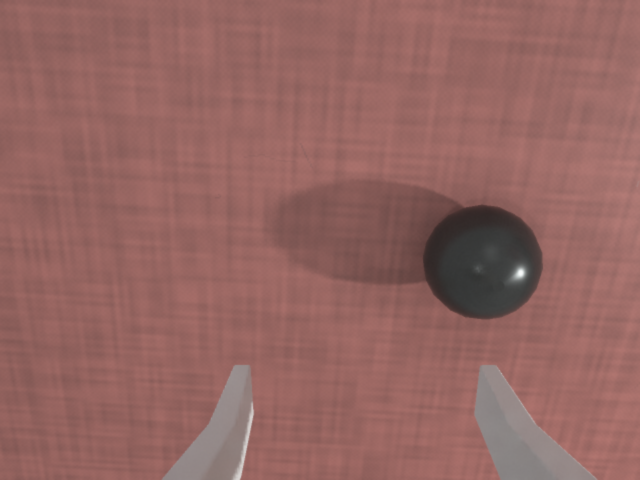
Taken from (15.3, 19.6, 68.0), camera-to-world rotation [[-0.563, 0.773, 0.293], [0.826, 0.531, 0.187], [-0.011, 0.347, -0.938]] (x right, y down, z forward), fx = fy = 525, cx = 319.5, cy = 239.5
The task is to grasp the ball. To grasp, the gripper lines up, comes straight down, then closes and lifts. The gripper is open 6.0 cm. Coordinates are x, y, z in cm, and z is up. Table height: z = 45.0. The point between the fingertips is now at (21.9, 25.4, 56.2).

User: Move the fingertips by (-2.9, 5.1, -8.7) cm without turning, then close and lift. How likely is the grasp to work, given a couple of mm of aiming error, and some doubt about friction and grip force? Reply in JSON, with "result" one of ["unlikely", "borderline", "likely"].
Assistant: {"result": "likely"}

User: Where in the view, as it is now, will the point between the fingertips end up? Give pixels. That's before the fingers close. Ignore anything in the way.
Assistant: (488, 275)

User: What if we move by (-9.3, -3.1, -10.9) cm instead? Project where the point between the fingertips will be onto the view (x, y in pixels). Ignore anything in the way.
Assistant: (419, 26)

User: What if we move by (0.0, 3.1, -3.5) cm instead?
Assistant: (430, 370)
